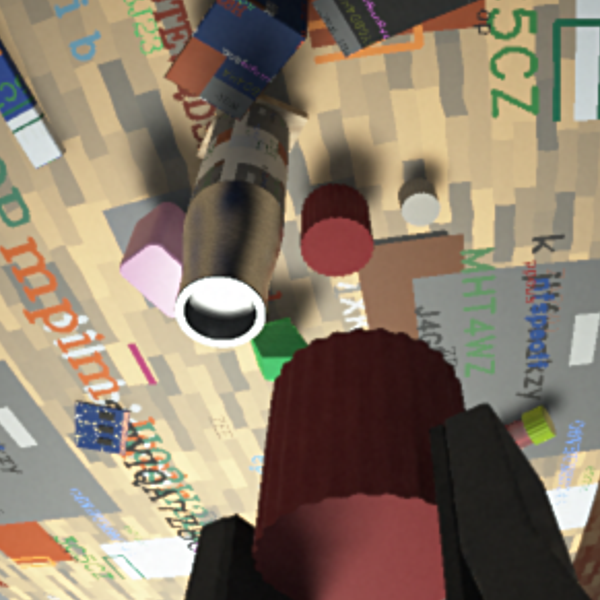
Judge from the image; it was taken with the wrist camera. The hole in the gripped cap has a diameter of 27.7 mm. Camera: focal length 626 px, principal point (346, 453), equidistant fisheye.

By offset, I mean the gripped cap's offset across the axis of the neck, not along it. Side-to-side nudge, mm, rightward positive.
-32.3 mm
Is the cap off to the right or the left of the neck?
It's off to the right.
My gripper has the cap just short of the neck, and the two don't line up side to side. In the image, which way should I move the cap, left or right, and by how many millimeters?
Left, 32.3 mm
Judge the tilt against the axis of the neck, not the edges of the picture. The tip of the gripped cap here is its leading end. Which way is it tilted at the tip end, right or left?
right
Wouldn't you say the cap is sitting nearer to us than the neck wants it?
Yes
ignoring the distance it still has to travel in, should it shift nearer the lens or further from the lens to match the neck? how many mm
further from the lens, 37.0 mm
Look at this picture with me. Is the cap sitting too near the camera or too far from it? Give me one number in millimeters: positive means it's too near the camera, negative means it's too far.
+37.0 mm
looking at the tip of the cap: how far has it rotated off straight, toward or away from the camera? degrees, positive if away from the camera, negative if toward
+3°
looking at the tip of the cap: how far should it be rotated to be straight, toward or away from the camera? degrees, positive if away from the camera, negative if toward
-3°
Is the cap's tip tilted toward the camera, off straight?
No.
